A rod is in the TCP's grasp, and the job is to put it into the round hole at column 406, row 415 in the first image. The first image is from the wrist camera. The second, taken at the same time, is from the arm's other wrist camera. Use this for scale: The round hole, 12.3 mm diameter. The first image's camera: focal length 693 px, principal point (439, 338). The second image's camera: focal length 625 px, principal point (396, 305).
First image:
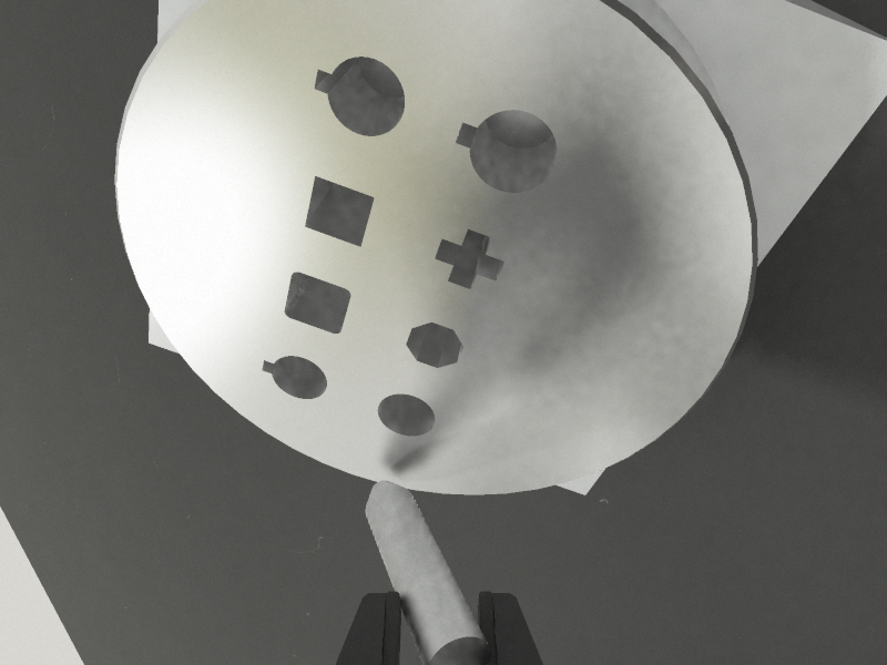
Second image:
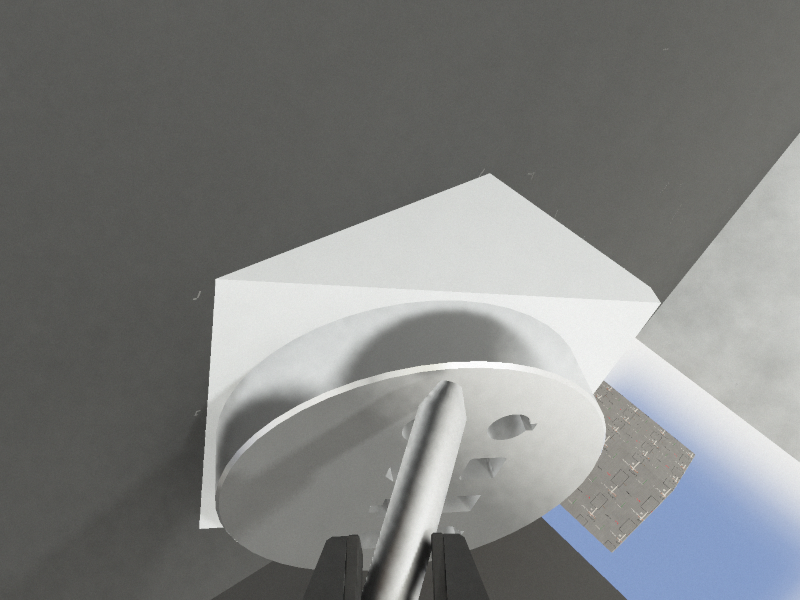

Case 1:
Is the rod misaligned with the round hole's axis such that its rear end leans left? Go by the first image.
no
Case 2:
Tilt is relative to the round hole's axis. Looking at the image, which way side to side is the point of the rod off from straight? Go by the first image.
Left
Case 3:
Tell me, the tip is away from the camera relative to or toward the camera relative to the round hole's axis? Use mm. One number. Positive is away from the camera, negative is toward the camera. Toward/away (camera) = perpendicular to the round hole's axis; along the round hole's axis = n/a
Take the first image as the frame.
22.4
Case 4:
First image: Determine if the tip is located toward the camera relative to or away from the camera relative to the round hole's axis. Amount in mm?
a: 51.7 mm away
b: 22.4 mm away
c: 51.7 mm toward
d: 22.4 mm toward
b
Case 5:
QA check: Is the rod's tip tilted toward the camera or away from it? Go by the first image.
The tip is tilted 24° away from the camera.
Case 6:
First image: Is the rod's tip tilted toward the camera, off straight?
No.
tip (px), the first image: (382, 490)
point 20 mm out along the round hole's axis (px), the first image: (383, 490)
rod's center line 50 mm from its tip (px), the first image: (456, 657)
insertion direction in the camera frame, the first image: [0.18, -0.62, 0.77]
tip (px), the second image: (450, 385)
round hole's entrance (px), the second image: (425, 428)
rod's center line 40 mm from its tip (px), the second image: (398, 567)
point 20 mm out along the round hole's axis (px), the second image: (443, 501)
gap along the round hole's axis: 3.4 mm
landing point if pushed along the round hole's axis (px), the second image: (446, 373)
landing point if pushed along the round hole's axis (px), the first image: (386, 479)
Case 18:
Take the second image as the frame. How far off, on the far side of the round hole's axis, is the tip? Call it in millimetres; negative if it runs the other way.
-20.7
